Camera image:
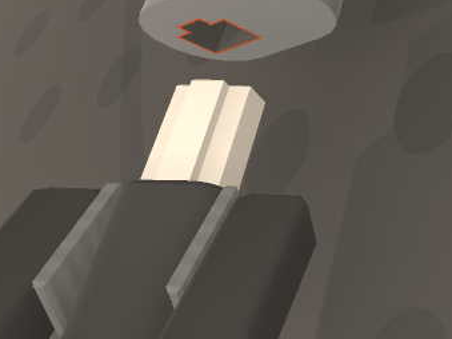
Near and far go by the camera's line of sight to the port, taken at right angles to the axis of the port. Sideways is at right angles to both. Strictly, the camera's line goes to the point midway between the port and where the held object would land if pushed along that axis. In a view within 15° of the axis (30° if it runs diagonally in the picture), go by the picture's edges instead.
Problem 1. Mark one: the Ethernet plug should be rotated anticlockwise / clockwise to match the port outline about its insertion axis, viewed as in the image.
anticlockwise
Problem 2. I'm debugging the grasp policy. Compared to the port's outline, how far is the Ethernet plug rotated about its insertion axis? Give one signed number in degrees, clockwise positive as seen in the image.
33°
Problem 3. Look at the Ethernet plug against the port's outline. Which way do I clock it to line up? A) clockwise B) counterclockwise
B
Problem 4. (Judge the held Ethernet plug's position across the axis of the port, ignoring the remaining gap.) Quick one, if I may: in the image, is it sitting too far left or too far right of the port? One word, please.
right
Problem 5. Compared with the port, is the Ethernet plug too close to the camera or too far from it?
Too close
